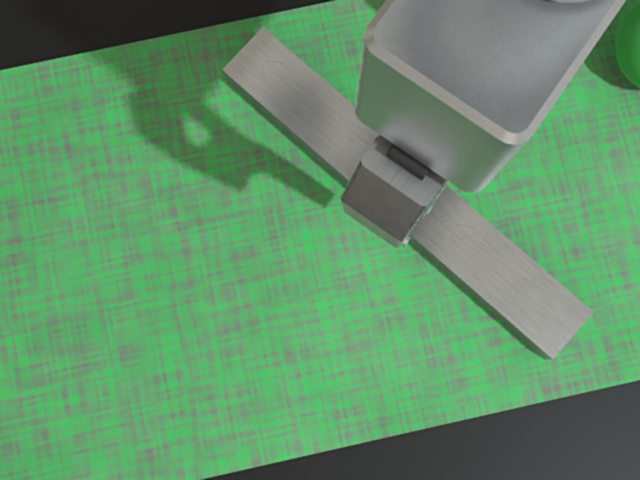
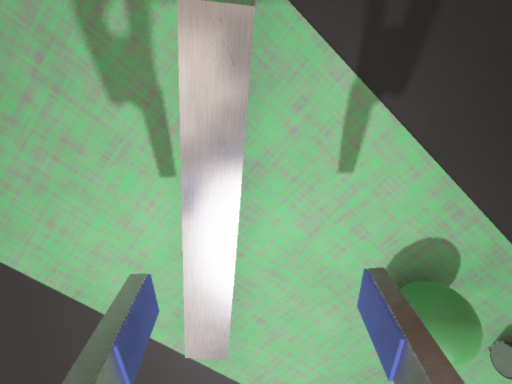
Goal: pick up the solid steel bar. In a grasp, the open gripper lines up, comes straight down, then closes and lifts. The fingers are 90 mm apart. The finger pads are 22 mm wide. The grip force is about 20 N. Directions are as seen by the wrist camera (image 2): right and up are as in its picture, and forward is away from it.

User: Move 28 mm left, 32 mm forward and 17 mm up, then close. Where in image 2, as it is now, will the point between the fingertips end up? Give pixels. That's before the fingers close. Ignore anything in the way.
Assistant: (206, 238)

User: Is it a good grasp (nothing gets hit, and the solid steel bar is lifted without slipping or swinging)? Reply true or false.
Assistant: false

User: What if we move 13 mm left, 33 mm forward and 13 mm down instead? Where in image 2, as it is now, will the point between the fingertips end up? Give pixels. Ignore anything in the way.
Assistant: (234, 292)

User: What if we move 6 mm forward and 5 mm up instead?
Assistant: (257, 274)

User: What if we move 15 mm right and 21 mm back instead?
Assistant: (298, 310)

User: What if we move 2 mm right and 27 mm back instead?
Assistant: (265, 317)
